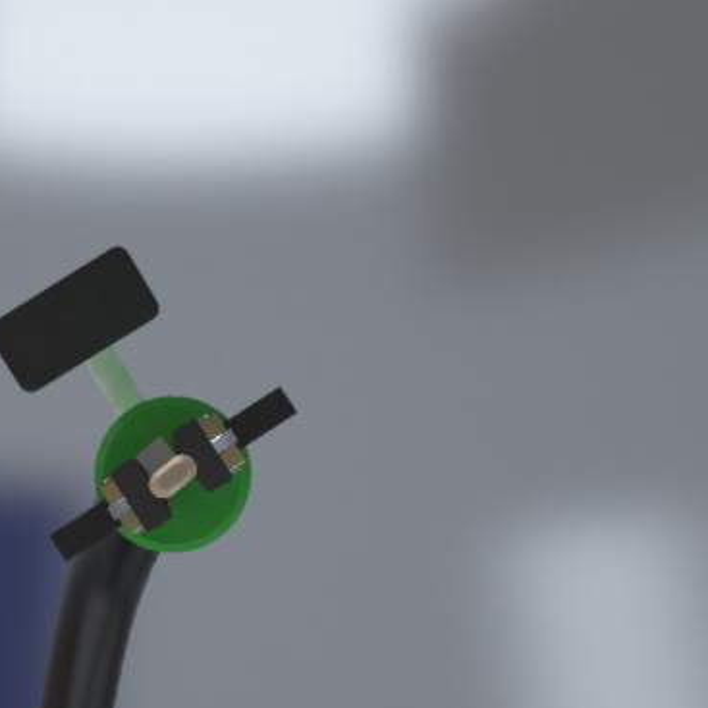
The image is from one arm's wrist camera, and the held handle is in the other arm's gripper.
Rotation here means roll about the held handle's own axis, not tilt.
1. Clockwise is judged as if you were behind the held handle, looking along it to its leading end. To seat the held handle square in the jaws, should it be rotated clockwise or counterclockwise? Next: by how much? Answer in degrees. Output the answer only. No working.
6.1° counterclockwise

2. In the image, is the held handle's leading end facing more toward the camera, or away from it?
Toward

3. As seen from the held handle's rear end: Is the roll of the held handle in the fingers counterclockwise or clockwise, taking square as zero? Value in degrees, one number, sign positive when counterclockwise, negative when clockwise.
-6.1
